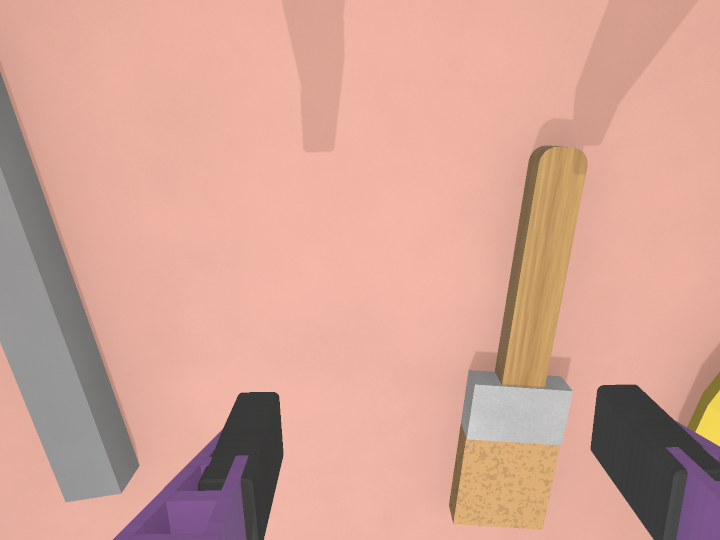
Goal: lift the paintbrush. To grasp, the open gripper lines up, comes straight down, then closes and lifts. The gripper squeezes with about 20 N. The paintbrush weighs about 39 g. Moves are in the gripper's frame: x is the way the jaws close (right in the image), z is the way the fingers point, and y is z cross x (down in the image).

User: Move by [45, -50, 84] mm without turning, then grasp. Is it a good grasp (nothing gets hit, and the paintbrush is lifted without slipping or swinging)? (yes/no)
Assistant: yes

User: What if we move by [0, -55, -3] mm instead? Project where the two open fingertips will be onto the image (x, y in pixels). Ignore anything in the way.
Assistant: [263, 214] and [624, 205]

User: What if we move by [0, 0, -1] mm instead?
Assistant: [281, 426] and [594, 420]

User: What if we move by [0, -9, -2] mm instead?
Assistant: [277, 396] and [600, 390]
